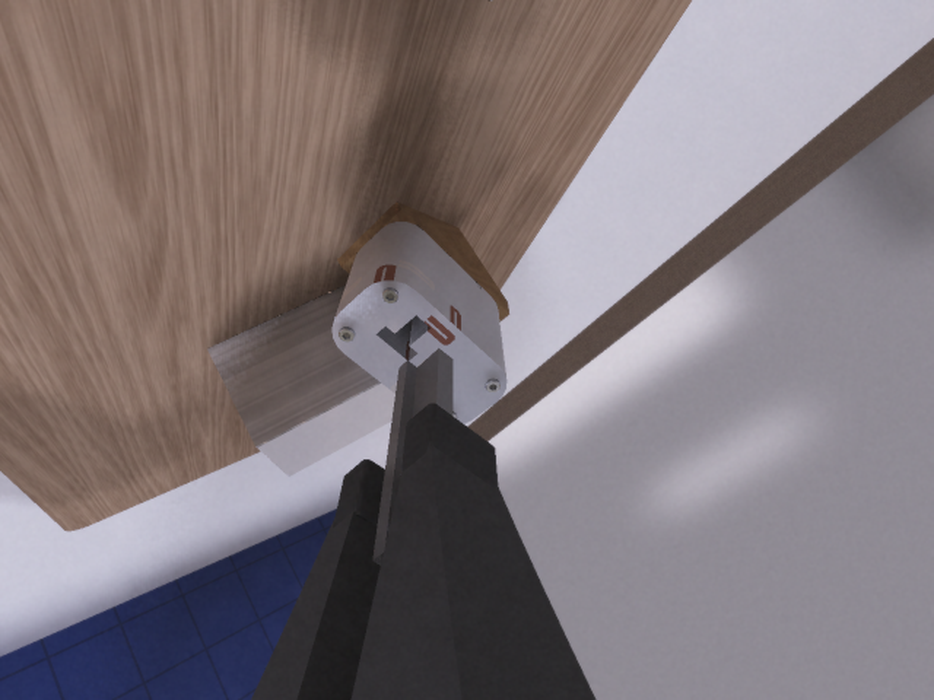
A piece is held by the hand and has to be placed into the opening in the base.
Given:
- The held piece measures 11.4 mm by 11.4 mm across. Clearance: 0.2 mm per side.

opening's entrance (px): (407, 335)
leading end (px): (430, 367)
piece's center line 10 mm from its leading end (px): (429, 390)
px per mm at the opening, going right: 3.8
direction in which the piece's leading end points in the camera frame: [-0.02, -0.56, 0.83]
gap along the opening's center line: 10 mm
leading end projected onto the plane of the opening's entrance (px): (432, 345)
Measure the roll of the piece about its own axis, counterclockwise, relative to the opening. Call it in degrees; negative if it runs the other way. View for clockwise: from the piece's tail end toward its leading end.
3
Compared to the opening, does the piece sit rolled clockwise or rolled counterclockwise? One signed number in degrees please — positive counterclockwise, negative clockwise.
3
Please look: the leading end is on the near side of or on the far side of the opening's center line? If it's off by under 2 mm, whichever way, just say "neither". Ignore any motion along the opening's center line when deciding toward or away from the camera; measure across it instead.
far side
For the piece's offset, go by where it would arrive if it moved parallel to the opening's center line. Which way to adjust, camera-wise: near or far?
Near.
